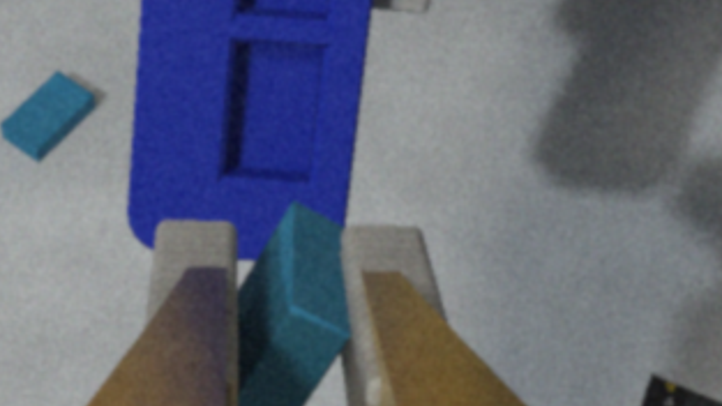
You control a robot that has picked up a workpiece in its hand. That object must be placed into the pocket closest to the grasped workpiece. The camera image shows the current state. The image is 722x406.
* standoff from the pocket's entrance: 40.3 mm
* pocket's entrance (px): (273, 115)

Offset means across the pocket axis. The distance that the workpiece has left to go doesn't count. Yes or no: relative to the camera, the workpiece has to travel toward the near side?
Yes

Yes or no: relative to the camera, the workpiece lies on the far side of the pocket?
Yes

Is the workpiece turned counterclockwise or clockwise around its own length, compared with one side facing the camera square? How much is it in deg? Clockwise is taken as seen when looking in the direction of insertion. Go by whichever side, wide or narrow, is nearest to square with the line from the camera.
29° clockwise

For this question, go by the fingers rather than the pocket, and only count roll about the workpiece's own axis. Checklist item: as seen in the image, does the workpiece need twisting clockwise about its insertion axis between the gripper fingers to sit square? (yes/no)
No
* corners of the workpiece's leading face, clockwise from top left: (293, 199), (345, 226), (282, 323), (231, 297)

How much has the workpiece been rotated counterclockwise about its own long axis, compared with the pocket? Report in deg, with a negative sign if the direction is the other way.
-24

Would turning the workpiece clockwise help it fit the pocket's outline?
No.
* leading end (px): (287, 262)
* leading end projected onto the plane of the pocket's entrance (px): (278, 146)

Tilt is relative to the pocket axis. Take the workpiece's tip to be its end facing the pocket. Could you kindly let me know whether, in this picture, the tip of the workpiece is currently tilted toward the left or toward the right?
The tip is tilted toward the right.

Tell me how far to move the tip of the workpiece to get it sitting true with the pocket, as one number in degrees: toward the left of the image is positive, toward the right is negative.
2°
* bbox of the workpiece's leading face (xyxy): [231, 199, 345, 323]

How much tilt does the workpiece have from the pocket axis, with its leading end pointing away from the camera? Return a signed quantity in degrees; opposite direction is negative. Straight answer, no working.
-1
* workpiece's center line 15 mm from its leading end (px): (286, 321)
